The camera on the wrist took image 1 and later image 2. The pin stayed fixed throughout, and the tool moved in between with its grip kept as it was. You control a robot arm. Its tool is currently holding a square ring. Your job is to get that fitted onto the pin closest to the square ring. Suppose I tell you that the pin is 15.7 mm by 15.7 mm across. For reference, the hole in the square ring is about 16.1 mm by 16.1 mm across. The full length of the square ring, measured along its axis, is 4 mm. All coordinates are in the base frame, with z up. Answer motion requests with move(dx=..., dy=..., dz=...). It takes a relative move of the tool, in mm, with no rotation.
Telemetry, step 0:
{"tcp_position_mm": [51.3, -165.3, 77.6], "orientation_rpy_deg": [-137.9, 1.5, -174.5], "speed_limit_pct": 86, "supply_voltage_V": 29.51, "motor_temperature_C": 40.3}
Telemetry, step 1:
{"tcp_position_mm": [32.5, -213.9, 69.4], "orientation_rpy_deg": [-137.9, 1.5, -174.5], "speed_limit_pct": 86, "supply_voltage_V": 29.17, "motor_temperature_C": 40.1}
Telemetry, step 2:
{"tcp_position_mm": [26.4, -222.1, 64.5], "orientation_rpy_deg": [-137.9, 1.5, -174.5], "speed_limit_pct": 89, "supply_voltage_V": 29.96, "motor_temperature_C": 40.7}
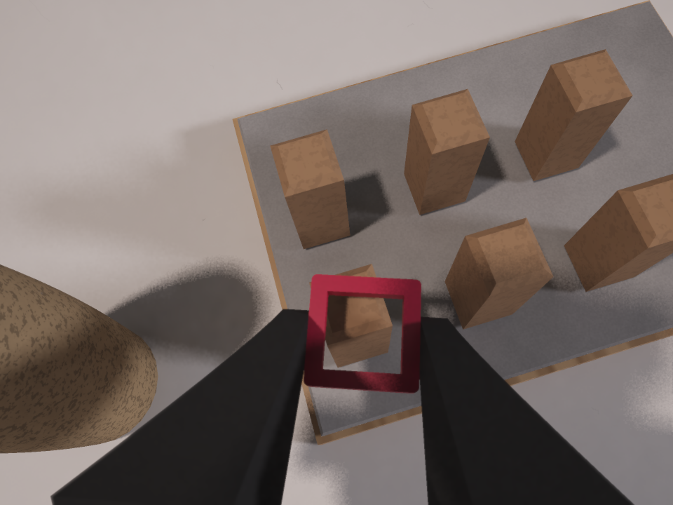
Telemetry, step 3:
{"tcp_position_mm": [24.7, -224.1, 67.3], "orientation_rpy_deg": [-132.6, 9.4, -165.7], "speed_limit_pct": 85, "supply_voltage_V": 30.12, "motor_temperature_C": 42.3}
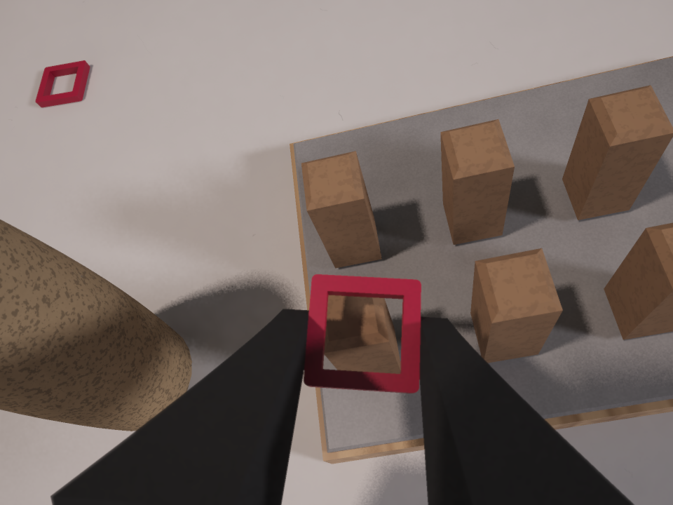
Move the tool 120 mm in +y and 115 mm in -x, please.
move(dx=-115.0, dy=120.0, dz=0.0)
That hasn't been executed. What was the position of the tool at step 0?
[51.3, -165.3, 77.6]
